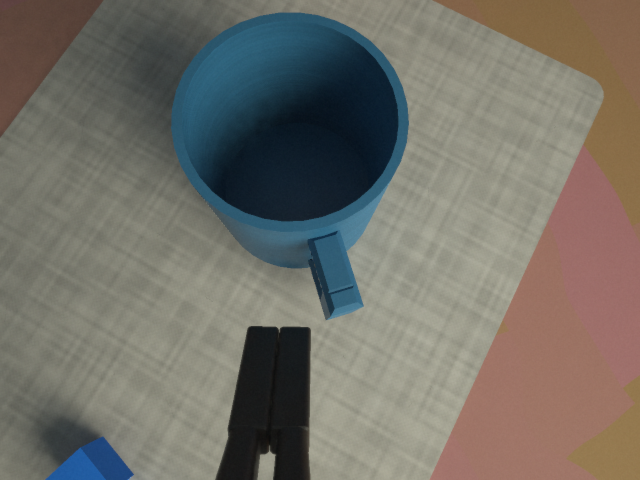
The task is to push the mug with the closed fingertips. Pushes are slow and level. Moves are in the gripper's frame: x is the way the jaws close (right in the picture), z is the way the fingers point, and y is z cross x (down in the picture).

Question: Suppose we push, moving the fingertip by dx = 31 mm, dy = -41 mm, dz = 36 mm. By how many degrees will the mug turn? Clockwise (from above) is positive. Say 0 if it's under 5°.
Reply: -24

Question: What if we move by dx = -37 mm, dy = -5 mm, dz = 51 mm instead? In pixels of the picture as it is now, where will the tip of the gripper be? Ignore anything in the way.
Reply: [197, 244]

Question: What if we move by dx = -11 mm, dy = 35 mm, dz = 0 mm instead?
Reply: [251, 412]

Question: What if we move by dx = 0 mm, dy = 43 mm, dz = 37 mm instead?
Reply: [287, 355]

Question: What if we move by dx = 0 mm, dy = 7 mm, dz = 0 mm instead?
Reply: [279, 353]
